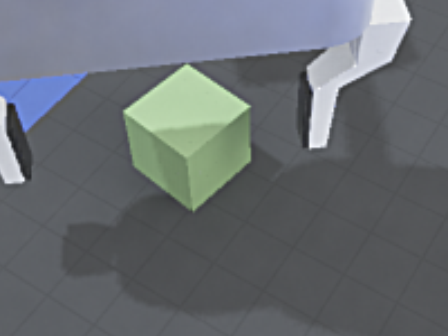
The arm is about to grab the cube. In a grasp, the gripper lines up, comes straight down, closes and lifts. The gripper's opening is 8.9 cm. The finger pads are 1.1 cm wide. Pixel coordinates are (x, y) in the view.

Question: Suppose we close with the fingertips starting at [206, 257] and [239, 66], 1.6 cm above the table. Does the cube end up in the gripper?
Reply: No.
